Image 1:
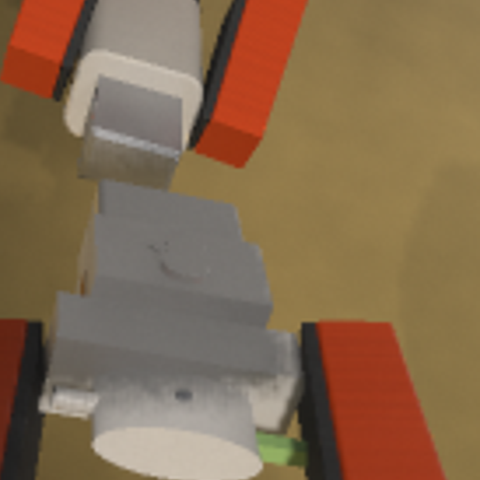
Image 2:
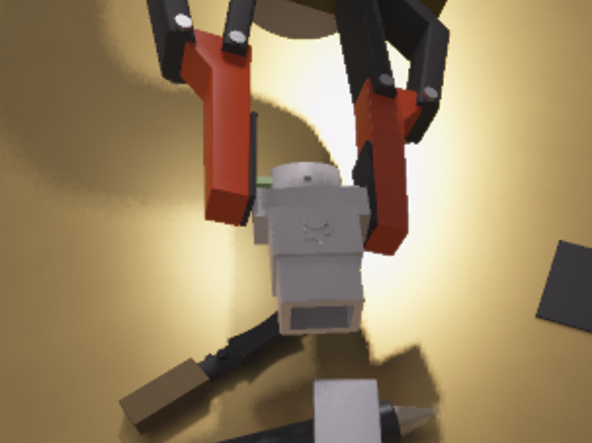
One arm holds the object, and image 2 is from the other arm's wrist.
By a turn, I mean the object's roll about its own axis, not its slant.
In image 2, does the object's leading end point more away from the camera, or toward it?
toward
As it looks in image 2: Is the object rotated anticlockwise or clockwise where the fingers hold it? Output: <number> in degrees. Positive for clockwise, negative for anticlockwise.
-14
